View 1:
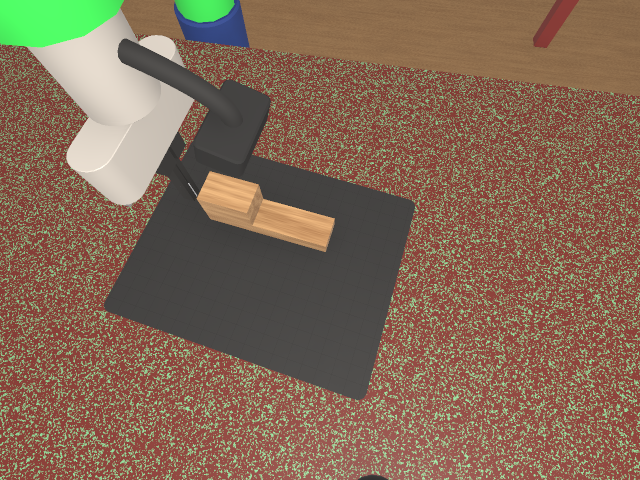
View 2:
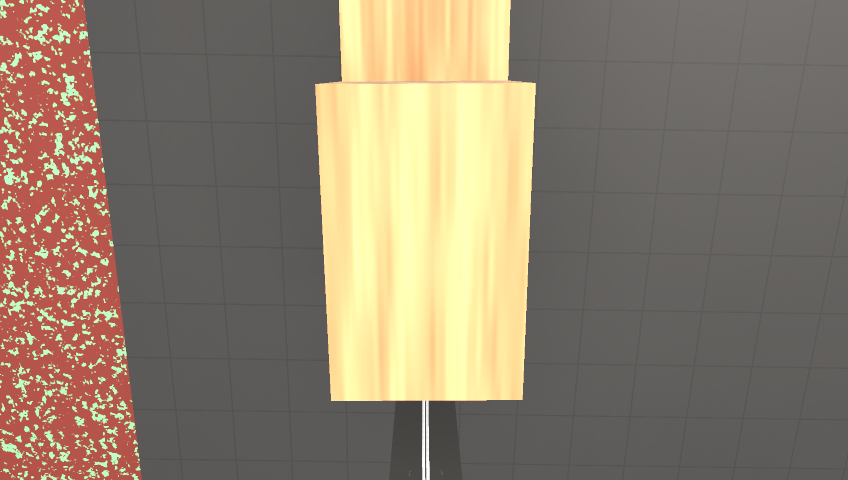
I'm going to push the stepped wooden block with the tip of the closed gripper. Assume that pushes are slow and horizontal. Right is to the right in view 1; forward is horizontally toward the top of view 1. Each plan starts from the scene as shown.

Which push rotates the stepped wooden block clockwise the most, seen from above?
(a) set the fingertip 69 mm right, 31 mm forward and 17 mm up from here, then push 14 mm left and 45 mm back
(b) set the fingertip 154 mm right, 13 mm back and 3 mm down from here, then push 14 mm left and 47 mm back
(b)

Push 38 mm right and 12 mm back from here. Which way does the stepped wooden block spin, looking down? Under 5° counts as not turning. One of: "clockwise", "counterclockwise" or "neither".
neither

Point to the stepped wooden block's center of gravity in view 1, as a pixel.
(255, 210)

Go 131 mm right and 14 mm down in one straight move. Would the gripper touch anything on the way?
Yes.

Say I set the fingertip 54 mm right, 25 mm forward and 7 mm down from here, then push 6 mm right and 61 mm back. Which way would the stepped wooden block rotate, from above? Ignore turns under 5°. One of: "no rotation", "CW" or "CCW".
CCW

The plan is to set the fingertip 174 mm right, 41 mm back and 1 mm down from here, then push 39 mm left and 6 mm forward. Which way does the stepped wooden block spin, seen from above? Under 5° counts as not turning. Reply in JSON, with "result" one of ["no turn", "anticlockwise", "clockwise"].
{"result": "no turn"}

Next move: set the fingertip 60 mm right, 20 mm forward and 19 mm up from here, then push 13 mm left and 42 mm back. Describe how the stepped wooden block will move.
It slides, and turns counterclockwise by about 25° (seen from above).

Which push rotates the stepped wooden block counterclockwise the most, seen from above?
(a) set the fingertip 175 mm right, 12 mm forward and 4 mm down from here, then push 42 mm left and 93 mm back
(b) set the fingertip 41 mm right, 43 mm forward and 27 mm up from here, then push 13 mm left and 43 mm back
(b)

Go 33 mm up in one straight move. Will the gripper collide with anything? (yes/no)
no

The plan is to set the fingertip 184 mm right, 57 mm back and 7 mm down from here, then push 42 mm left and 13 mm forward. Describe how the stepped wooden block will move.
It slides along with almost no turn.

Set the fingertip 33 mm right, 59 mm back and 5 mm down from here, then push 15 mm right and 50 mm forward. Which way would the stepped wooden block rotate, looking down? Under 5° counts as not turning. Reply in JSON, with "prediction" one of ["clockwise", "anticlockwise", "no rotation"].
{"prediction": "clockwise"}

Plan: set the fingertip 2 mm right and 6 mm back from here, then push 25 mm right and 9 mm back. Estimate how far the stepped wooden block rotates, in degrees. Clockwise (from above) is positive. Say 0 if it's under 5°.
0
